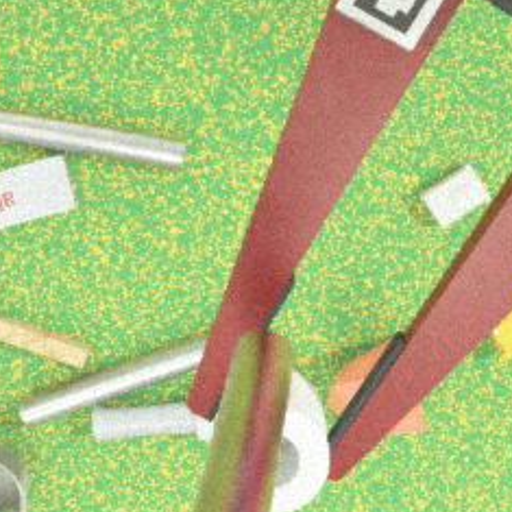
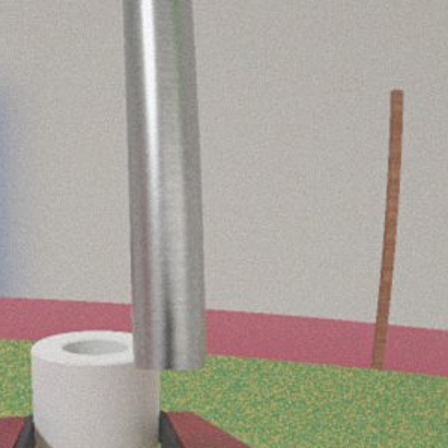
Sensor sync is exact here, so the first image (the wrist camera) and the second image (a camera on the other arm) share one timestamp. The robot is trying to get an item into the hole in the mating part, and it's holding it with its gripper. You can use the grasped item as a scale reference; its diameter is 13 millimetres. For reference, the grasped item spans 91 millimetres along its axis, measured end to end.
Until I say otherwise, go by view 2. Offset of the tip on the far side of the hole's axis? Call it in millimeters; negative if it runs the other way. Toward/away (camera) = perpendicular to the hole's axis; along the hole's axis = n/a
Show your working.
View 2: tip at (169, 367), hole at (95, 345)
View 1: tip at (264, 356), hole at (269, 461)
Let g be the gap along the axis, d the offset away from view 2's camera, and s the offset to the right in view 2
s ≈ 14.1 mm
In view 2 it looks -3.9 mm out along the axis: 0.97 g + 0.25 d - 0.01 s = -3.9
In view 1 it looks -22.2 mm out along the axis: 0.41 g + 0.78 d - 0.48 s = -22.2
Solving: g = 1.4 mm, d = -20.5 mm
Answer: -20.5
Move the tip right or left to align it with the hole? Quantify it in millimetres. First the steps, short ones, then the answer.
Tip at (169, 367), hole at (95, 345)
Gap along the axis ≈ 1.5 mm
Pushed straight in, it lands at (169, 375)
Its miss has a component of 73.6 px right
Scale that way ≈ 5.21 px/mm
Offset = 73.6 / 5.21 = 14.1 mm
Answer: left, 14.1 mm
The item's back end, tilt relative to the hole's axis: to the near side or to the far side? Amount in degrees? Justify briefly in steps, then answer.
If it were straight, the item would be seen about 74° from end-on
It's seen about 86° from end-on
Its back end leans 86 - 74 = 12° to the far side, so its tip points to the near side
Answer: far side, 12°
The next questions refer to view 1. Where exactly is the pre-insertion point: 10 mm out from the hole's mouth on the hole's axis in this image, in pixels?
(268, 481)
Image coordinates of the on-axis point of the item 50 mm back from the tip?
(234, 499)
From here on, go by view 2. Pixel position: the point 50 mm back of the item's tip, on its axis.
(161, 92)
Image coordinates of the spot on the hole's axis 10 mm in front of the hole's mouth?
(94, 298)
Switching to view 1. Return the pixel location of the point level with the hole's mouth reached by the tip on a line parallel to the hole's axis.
(264, 354)
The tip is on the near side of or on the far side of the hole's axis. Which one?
near side
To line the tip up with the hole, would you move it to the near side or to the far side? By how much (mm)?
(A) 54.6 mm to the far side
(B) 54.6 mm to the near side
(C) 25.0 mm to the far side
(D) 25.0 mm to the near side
C
